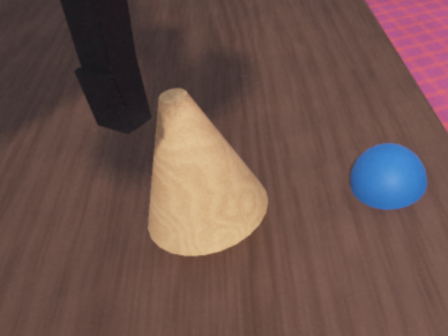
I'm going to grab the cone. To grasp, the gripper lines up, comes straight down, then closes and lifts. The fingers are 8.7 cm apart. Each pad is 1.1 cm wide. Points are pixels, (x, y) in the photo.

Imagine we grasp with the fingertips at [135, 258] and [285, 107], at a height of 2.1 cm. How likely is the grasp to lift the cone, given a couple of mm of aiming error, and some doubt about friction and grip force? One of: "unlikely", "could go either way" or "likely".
could go either way
